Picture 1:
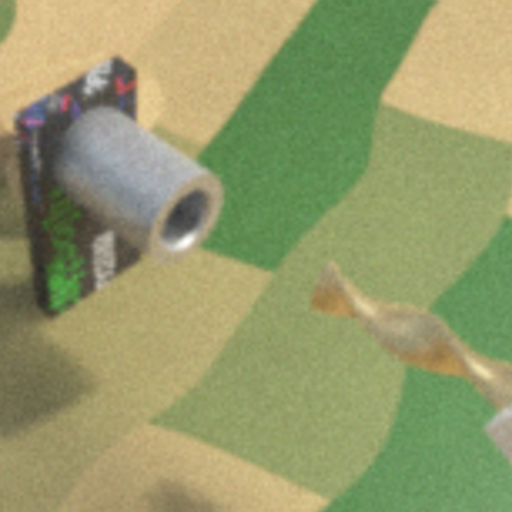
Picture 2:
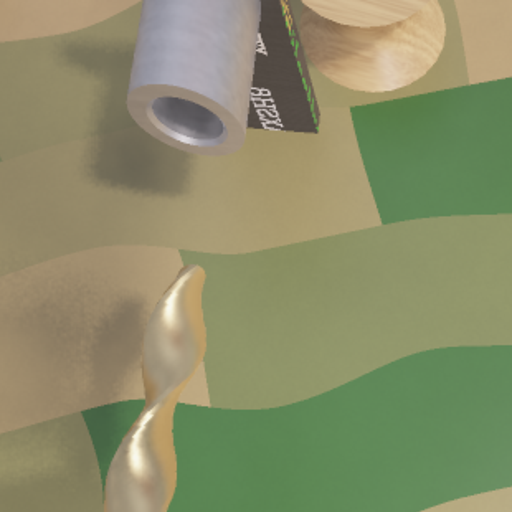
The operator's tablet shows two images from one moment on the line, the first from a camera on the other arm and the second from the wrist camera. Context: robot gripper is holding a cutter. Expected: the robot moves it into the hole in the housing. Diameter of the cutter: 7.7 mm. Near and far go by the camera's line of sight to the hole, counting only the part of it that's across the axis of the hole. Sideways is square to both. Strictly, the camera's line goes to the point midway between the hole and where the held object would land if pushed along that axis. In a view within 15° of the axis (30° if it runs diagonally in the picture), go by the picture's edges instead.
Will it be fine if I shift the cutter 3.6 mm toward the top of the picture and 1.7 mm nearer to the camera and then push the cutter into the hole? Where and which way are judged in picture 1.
Not yet. That move goes the wrong way. Tilt the cutter's back end 6° toward the bottom of the picture and 8° further from the camera, pivoting on its leading end. Move the cutter 3.6 mm toward the bottom of the picture and 1.7 mm nearer to the camera. Then guide it straight in.
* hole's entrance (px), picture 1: [186, 220]
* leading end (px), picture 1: [321, 285]
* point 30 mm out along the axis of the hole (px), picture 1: [333, 324]
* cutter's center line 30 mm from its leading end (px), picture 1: [492, 376]
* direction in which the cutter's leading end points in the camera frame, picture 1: [-0.68, -0.42, 0.60]
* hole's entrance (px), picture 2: [188, 123]
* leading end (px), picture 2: [191, 277]
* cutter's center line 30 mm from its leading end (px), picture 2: [140, 485]
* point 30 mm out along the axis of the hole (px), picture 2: [160, 315]
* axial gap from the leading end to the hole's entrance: 24.3 mm
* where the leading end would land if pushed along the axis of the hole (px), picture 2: [212, 121]
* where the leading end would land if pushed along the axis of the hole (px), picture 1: [204, 204]
